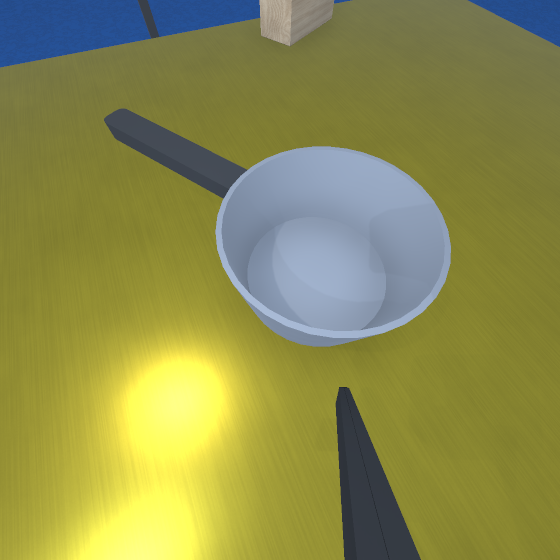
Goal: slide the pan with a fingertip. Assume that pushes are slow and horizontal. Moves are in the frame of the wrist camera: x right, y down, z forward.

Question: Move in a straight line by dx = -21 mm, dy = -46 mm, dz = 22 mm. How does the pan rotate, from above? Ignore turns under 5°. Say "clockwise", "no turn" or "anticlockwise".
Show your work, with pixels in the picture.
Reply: The push goes from [341, 393] to [298, 301].
In the picture, it goes mostly up.
The center of mass is at [311, 252]. Projected to the push's height, it's at [314, 236].
The push's line passes left of the center of mass.
Pushing up, left of the center of mass, turns it clockwise.
Answer: clockwise
